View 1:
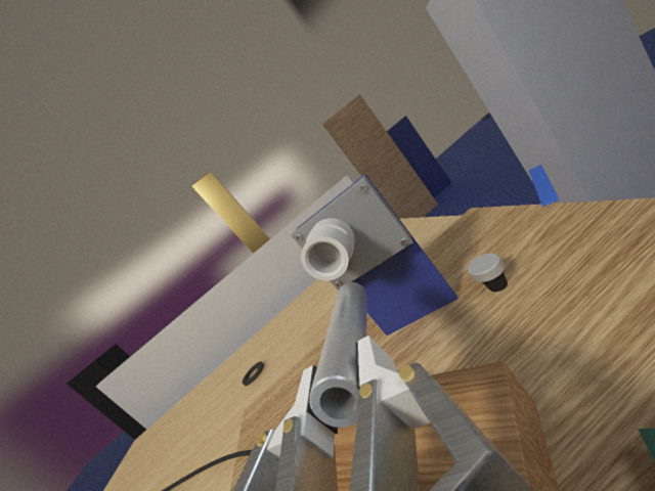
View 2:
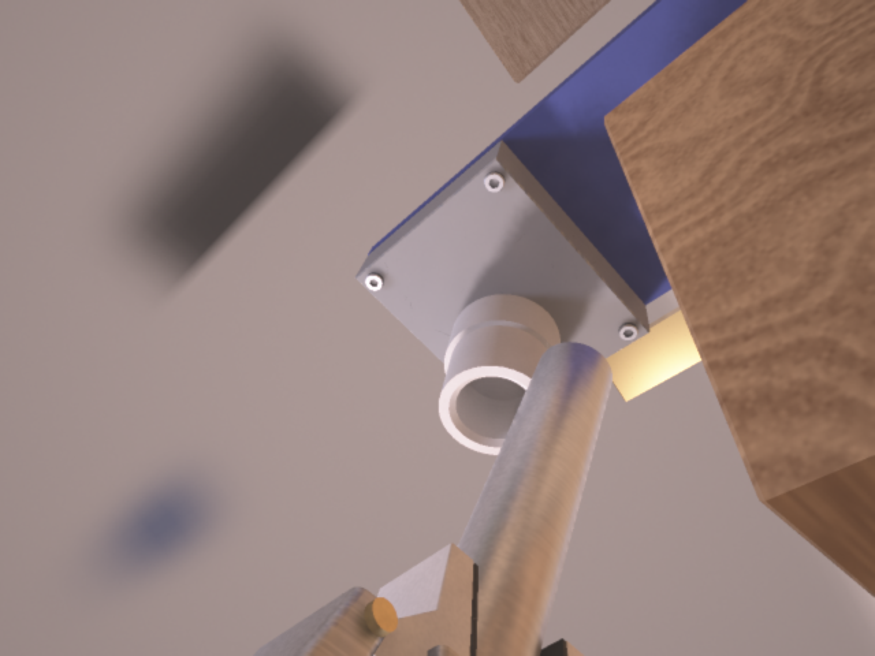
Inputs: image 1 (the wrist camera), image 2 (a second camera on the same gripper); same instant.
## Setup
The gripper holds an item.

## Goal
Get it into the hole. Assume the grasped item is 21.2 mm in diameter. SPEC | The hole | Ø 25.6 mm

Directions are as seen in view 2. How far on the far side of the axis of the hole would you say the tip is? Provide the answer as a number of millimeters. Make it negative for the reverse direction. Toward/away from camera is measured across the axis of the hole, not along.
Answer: -23.9
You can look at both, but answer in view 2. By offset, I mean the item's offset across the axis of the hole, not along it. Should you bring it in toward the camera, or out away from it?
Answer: Out away from it
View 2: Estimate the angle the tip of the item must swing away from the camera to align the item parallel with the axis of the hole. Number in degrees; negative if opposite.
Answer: -0.5
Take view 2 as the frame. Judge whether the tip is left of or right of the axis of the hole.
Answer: right
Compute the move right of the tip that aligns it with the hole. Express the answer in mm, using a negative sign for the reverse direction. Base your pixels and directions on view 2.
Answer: -22.8
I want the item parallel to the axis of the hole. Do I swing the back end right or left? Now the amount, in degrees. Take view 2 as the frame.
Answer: 11.0° right
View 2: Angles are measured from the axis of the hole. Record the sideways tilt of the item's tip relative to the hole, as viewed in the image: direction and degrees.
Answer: Right, 11.0°
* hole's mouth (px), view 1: (324, 259)
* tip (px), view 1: (352, 295)
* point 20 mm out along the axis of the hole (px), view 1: (319, 271)
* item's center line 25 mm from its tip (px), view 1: (350, 309)
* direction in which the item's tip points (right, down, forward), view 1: [0.13, -0.18, 0.97]
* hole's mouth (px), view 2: (494, 412)
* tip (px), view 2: (574, 373)
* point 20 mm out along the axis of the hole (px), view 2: (487, 455)
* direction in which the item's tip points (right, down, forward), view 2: [0.35, -0.50, 0.79]
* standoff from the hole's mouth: 8.5 mm
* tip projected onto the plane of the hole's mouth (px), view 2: (574, 357)
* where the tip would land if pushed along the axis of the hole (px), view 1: (353, 289)
